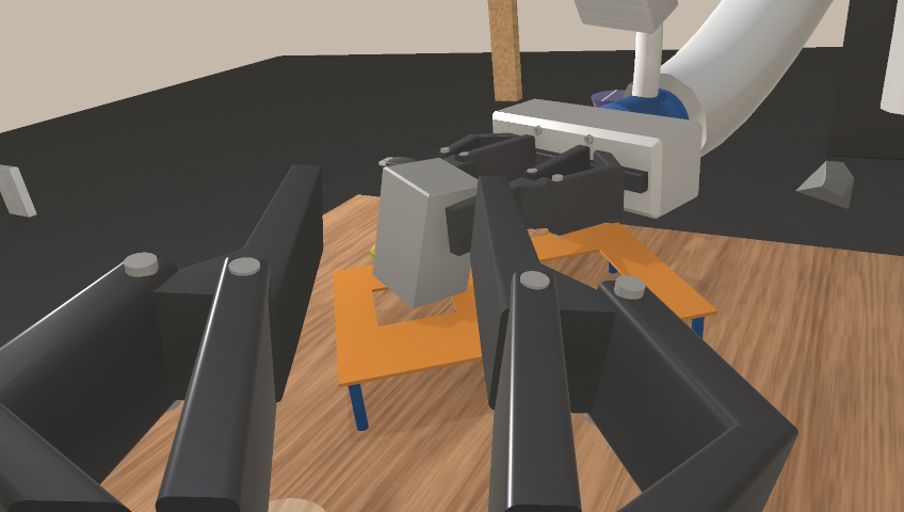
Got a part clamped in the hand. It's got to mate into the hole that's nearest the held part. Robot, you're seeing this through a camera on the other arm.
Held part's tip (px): (419, 284)
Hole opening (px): (412, 300)
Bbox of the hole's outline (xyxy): [371, 276, 457, 326]
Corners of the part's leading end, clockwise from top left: (375, 277), (424, 262), (463, 291), (413, 309)
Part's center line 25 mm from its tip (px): (425, 237)
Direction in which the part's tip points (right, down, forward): [-0.14, 0.86, 0.48]
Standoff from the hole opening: 6.9 mm
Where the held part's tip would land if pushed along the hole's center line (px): (421, 297)
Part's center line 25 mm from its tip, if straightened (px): (412, 236)
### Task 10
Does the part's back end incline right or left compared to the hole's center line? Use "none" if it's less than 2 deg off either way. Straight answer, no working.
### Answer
Right
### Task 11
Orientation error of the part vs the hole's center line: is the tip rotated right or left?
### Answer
Left
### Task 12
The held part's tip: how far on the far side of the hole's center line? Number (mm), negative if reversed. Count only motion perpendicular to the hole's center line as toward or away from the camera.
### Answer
1.7
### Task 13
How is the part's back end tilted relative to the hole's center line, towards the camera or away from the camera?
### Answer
Towards
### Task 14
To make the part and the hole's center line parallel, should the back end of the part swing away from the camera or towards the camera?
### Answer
Away
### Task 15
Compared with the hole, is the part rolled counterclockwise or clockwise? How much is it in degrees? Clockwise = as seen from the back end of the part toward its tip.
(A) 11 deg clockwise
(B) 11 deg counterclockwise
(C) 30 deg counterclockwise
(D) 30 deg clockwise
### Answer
C
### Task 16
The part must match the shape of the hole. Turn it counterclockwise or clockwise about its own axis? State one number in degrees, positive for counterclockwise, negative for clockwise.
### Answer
-30
